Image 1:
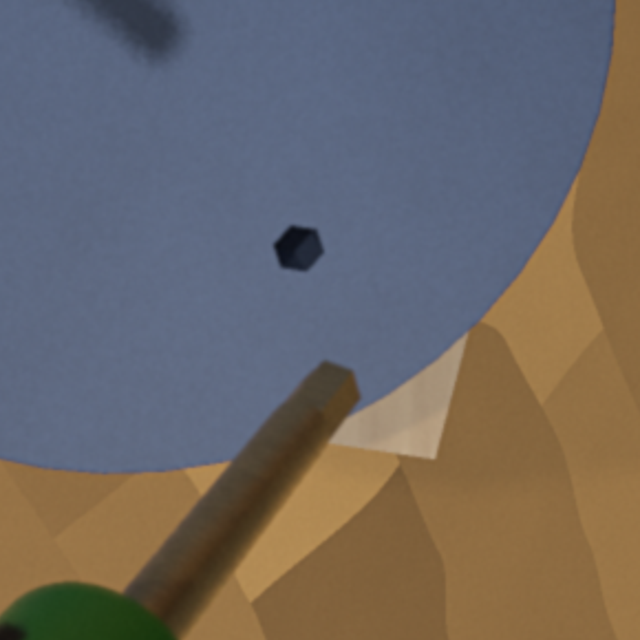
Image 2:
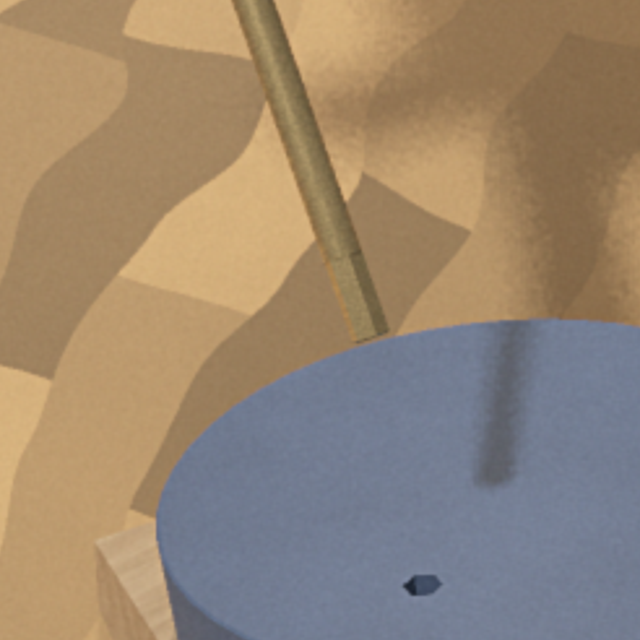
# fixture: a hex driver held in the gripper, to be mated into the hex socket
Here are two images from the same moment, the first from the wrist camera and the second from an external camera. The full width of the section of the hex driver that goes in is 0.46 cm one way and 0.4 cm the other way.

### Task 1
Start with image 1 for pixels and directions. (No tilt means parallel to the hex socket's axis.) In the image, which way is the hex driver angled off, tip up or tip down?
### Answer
Tip down
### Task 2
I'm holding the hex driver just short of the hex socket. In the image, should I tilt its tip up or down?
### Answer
Up
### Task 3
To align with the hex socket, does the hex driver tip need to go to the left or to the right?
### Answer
right
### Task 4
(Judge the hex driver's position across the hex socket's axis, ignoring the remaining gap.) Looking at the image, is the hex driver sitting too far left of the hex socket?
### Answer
Yes
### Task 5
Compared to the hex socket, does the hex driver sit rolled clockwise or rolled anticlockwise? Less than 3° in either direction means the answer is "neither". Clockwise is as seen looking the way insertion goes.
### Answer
neither
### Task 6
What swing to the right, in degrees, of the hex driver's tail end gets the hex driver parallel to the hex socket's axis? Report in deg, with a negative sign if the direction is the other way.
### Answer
29
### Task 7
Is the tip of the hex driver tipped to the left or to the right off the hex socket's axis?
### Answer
right
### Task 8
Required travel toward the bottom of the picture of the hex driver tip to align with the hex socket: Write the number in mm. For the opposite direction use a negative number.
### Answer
0.4
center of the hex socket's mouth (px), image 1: (298, 248)
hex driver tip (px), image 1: (333, 386)
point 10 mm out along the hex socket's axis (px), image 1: (325, 288)
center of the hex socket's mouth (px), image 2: (422, 585)
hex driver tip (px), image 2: (371, 338)
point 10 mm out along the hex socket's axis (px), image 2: (413, 516)
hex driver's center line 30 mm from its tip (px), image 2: (284, 91)
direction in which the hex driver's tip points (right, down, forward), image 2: [0.34, 0.94, 0.07]
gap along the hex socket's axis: 32.0 mm
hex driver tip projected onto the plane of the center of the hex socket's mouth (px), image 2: (404, 567)
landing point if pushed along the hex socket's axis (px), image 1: (247, 244)
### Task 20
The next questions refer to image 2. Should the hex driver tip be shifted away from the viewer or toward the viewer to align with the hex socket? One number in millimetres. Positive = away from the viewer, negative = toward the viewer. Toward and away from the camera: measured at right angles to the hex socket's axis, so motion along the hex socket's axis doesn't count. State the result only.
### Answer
-4.4
